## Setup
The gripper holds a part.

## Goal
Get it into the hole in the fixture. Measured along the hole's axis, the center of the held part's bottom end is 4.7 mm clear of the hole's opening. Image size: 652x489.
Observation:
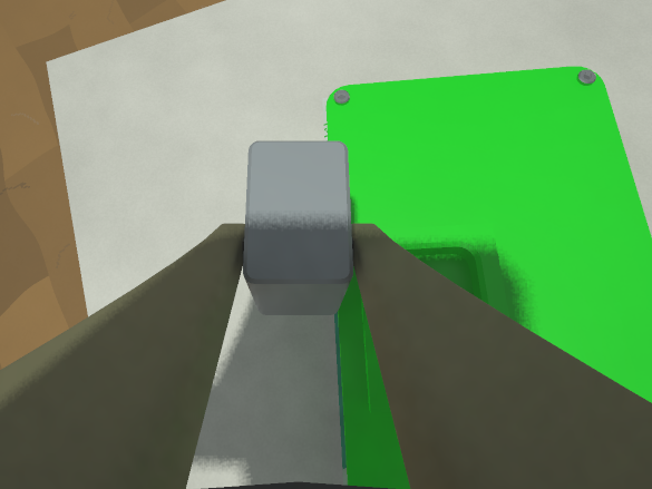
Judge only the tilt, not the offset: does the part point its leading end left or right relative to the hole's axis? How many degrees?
Left, 6 deg
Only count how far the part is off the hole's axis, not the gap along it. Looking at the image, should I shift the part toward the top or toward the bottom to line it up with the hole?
Shift it toward the bottom of the image.
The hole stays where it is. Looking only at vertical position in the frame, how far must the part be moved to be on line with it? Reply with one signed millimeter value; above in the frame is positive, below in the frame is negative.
-14.2 mm
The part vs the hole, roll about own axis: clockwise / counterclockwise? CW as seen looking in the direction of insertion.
Clockwise
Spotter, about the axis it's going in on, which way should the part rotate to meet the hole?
Counterclockwise
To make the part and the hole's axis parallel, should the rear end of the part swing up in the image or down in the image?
Down
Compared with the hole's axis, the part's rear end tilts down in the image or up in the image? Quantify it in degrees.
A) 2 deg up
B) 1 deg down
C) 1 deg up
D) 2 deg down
A
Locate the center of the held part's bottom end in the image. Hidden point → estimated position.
(298, 257)
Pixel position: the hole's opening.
(435, 312)
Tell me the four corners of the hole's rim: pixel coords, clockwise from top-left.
(379, 249), (474, 244), (497, 383), (392, 386)
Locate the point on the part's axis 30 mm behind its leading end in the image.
(298, 216)
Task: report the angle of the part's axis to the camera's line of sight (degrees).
16 deg
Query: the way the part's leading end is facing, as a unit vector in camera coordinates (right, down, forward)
[0.00, 0.39, 0.92]
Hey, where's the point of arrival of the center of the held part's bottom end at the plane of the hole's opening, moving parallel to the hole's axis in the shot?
(299, 261)
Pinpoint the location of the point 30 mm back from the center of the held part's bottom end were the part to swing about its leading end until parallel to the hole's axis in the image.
(283, 220)
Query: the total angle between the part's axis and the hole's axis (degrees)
6 deg
